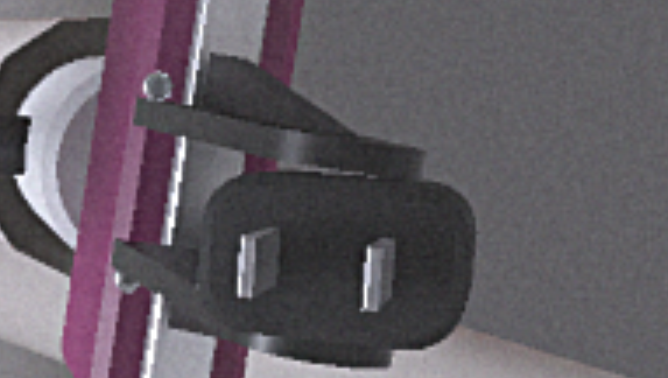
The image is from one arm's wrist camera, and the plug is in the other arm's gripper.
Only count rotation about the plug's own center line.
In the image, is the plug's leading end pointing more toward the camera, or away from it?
Toward
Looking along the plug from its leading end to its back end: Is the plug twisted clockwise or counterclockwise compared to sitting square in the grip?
Counterclockwise
